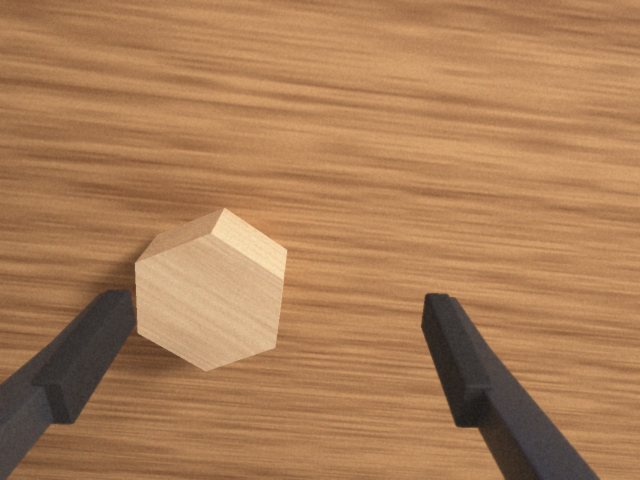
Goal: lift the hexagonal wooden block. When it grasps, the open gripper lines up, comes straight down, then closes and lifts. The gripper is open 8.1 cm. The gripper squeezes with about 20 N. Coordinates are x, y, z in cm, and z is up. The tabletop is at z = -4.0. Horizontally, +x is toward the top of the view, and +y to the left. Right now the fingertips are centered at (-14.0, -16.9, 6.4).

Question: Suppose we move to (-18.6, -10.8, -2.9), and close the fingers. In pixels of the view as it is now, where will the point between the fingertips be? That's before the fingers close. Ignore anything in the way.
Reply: (178, 284)

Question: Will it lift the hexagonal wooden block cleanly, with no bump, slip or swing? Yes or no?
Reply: No
